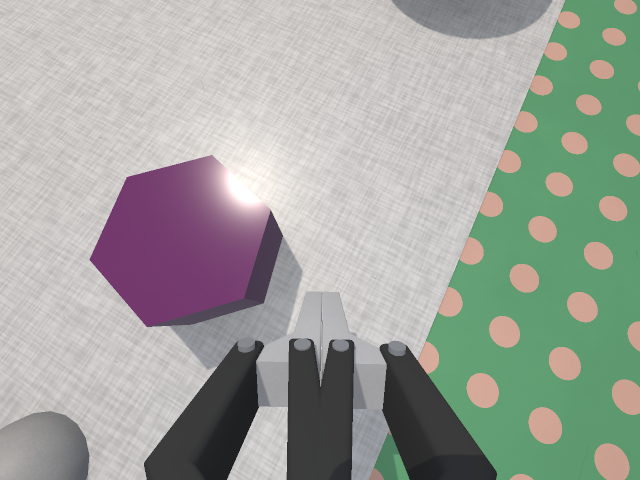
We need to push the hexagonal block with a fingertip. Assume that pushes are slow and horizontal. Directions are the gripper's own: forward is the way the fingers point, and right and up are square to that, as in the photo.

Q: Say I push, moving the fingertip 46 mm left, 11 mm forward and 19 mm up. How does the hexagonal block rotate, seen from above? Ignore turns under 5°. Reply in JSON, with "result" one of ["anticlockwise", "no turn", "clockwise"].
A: {"result": "no turn"}

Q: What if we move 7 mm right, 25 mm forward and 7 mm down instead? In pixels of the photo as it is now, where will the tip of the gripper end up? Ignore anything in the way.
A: [336, 297]

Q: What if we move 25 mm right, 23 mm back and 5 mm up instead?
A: [400, 331]

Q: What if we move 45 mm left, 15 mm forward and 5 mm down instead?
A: [224, 299]

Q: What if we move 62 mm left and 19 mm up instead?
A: [163, 260]
